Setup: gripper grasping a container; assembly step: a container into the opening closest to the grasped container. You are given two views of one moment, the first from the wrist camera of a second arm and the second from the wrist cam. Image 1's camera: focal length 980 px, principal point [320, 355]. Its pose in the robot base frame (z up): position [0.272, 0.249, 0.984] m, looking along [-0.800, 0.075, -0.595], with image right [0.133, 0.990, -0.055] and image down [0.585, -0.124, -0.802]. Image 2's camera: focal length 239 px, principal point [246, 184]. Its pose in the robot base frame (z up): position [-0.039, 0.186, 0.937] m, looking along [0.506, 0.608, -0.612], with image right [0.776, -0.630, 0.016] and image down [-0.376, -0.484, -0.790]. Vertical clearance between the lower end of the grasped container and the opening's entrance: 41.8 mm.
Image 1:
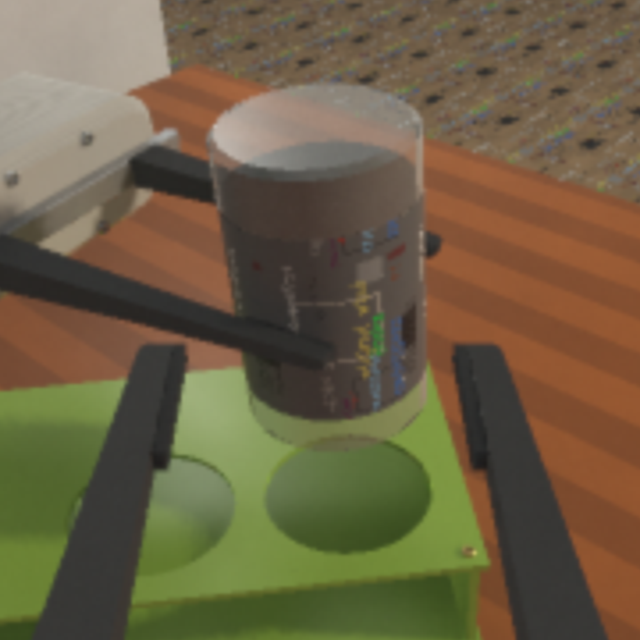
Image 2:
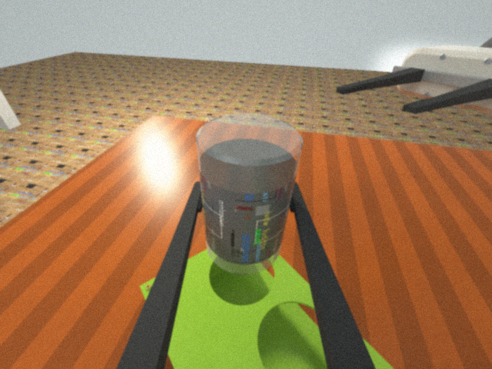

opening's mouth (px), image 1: [347, 490]
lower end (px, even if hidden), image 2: [243, 242]
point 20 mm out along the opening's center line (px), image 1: [345, 446]
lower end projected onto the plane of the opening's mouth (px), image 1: [343, 490]

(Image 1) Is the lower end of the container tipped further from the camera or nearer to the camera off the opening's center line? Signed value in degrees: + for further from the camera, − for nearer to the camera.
0.8
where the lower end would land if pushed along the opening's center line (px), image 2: [243, 273]
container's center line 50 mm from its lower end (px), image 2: [246, 192]
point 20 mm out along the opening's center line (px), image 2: [242, 258]

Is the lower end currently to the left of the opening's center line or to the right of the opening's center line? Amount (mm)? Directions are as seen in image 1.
left, 1.4 mm

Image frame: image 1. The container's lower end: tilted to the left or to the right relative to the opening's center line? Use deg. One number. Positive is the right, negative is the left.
1.5
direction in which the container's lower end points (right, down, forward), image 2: [-0.04, 0.78, 0.62]

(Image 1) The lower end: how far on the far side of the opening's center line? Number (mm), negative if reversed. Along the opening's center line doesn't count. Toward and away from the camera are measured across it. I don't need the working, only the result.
-0.3
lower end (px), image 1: [338, 394]
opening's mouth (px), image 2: [242, 272]
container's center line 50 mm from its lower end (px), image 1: [325, 258]
